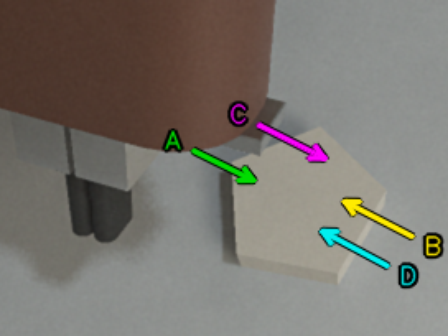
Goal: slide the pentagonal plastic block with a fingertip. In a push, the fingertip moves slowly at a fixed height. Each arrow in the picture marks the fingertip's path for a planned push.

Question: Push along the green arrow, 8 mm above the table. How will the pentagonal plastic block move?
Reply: It slides along with almost no turn.
